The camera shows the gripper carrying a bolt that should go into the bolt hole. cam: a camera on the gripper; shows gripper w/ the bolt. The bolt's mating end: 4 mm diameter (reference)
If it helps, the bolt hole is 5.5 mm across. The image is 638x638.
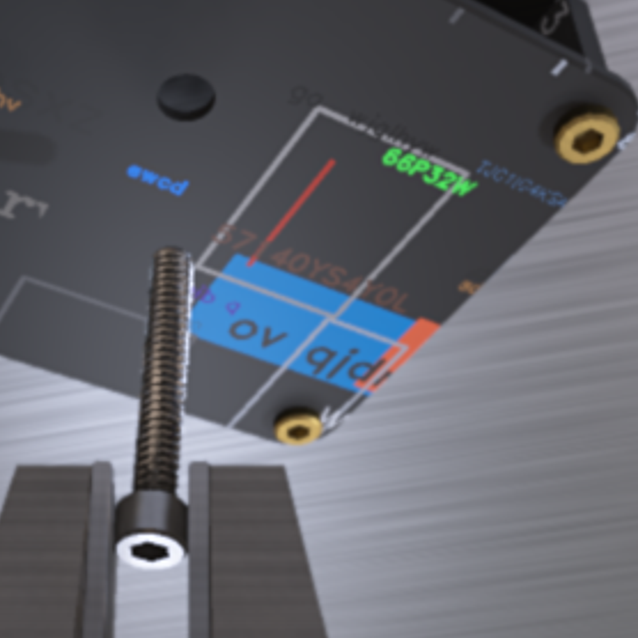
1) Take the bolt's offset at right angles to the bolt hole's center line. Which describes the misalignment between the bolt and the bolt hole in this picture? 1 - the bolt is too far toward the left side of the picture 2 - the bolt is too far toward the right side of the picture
1
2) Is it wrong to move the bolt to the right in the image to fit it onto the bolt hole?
No
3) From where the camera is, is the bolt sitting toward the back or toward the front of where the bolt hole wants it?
back
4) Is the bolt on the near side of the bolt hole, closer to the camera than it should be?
No
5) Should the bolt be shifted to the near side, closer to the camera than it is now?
Yes
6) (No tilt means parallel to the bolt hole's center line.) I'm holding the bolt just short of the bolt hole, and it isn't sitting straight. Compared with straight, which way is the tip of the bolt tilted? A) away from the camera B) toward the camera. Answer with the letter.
B
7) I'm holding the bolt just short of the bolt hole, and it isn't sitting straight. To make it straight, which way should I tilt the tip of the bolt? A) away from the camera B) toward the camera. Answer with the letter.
A
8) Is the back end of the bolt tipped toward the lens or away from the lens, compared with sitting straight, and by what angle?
Away from the lens, 2°
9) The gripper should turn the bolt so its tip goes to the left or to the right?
So the tip goes to the left.
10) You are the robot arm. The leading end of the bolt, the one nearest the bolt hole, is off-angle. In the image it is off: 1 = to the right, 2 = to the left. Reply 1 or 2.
1
